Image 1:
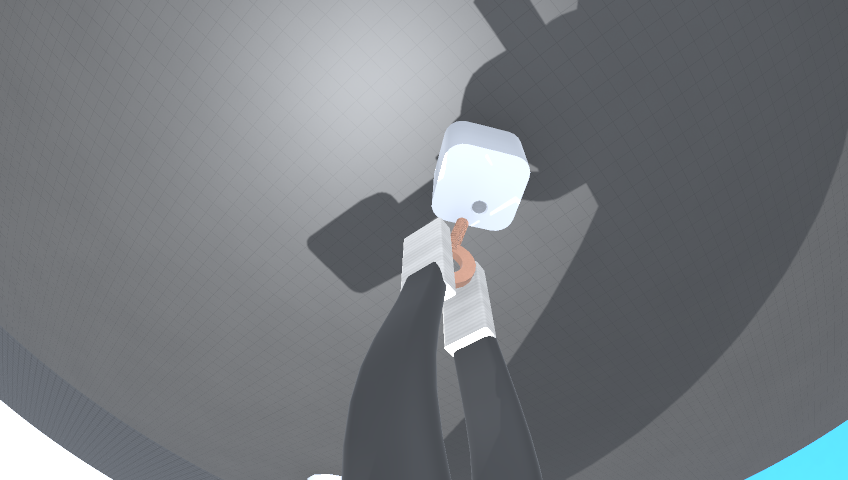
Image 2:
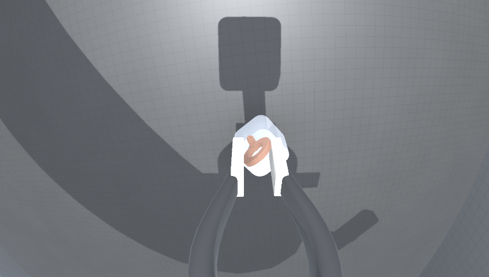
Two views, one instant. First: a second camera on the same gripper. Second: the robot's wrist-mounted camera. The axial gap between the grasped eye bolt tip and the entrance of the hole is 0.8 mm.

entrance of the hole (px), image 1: [479, 208]
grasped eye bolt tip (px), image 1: [462, 222]
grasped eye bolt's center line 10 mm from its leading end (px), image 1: [457, 234]
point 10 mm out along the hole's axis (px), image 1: [480, 220]
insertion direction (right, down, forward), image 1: [0.06, -0.58, 0.81]
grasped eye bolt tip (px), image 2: [250, 138]
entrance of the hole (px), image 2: [252, 148]
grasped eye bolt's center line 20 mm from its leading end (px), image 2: [254, 146]
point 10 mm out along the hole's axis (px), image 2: [252, 155]
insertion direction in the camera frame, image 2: [0.00, -0.48, 0.88]
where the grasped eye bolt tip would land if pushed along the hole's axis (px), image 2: [250, 138]
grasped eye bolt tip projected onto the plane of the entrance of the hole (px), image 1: [462, 221]
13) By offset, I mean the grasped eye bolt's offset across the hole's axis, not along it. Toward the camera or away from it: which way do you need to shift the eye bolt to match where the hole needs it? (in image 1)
Toward
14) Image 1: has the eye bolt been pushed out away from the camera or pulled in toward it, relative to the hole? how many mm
pushed out away from the camera, 6.9 mm
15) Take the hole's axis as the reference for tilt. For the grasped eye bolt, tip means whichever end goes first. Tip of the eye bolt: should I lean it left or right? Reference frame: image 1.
Left.
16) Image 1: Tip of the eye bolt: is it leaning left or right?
Right.
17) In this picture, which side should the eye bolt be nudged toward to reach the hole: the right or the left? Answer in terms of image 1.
It should be nudged toward the right.
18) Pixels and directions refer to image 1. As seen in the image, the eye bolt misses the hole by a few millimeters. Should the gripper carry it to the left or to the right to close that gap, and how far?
To the right, 8.1 mm
